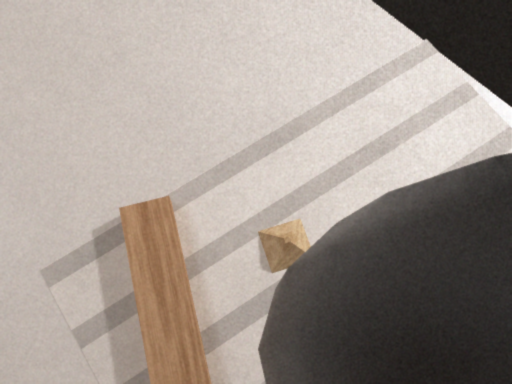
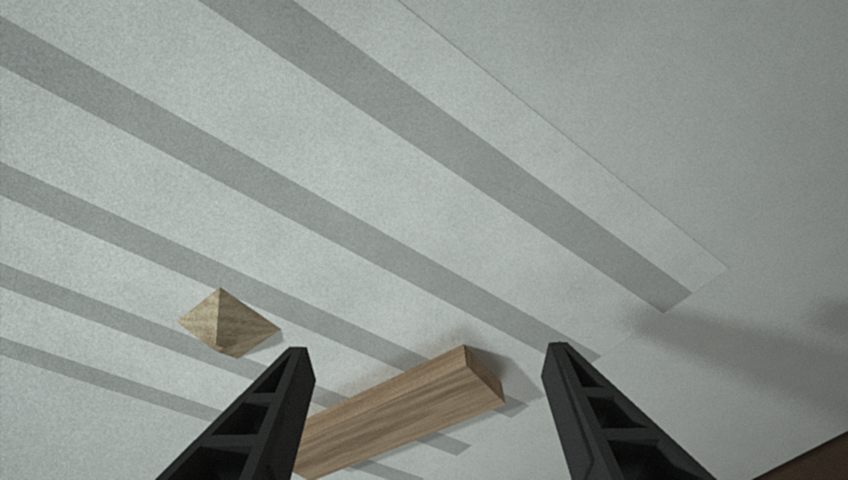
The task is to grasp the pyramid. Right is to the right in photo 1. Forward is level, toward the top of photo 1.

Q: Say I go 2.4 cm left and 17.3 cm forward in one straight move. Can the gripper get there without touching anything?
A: Yes.
